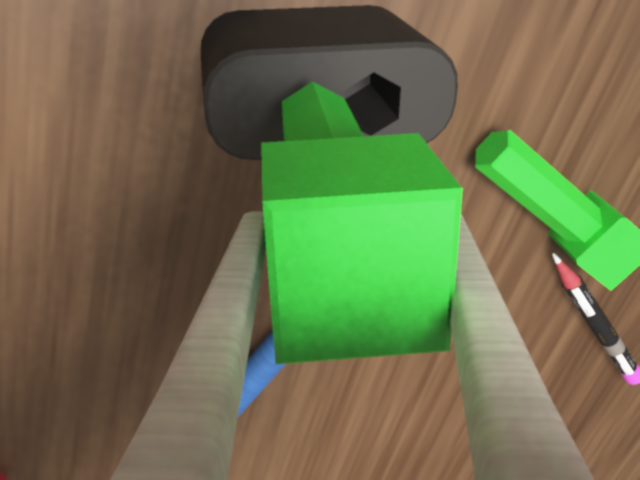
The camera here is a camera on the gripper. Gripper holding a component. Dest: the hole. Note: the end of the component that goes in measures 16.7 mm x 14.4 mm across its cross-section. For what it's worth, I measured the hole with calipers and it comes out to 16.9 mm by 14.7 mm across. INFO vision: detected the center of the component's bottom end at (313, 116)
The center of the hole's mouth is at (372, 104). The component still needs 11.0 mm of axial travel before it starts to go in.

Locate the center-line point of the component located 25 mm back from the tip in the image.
(323, 149)
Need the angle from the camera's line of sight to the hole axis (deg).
24
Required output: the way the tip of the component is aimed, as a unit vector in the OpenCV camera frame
[-0.07, -0.44, 0.89]
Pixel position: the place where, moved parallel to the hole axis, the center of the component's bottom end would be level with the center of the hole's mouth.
(305, 101)
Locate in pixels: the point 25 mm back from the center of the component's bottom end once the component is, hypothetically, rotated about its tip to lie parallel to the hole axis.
(334, 159)
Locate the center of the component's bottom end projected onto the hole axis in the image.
(383, 119)
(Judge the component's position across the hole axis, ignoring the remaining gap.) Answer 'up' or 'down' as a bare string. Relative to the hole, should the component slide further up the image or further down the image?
down
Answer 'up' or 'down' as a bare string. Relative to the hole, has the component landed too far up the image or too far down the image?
up
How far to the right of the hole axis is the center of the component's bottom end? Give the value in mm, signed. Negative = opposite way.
-17.2
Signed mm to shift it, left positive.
-17.2 mm
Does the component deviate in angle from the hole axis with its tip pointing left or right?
Right
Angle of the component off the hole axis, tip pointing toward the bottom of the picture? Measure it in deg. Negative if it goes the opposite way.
5
